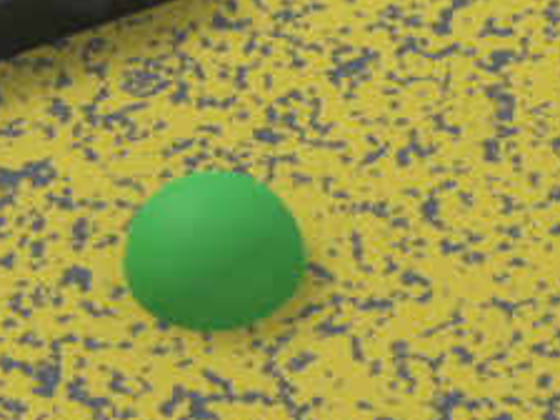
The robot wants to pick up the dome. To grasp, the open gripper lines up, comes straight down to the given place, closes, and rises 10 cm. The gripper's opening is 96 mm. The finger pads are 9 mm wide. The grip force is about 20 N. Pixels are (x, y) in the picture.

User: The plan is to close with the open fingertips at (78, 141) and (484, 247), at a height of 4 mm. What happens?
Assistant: A finger catches its edge, and pushes it aside.
